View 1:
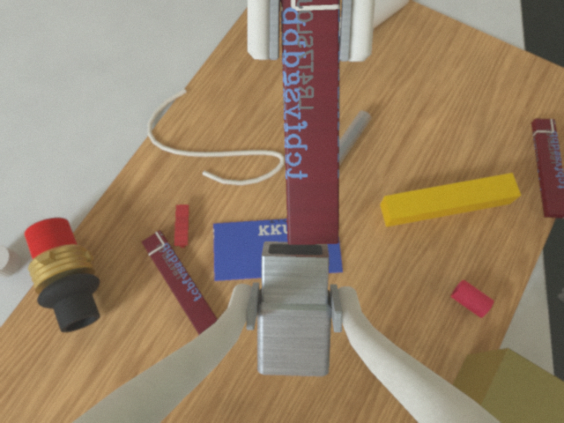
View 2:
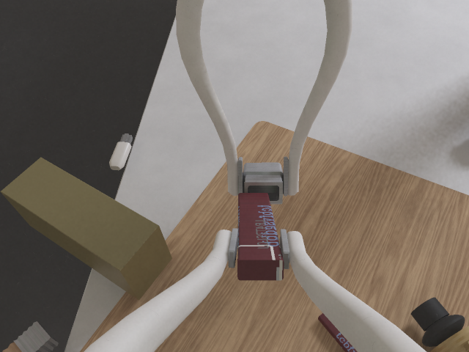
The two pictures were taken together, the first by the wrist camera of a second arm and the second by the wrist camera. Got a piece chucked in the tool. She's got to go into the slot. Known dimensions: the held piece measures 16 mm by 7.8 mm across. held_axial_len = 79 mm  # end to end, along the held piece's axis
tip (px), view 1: [313, 239]
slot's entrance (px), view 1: [295, 249]
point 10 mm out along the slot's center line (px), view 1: [296, 218]
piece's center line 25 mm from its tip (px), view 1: [312, 162]
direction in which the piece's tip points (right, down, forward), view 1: [0.03, 0.95, 0.30]
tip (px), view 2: [253, 199]
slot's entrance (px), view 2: [263, 193]
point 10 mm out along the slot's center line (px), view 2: [263, 198]
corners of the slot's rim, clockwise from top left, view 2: [247, 185], [279, 185], [279, 200], [247, 200]
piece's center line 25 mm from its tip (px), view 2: [254, 216]
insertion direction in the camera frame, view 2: [0.05, -0.25, 0.97]
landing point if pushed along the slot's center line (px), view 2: [253, 198]
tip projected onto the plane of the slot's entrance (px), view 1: [312, 246]
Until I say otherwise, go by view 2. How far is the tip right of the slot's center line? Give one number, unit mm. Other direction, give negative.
-5.5
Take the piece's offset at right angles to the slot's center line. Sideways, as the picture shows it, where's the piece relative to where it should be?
Too far left
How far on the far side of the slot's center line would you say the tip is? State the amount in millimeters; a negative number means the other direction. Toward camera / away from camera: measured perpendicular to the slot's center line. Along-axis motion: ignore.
3.0
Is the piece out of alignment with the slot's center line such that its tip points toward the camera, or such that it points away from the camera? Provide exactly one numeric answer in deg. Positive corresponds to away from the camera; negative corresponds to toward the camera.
0
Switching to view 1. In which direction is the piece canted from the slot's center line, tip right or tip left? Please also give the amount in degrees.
2 degrees right
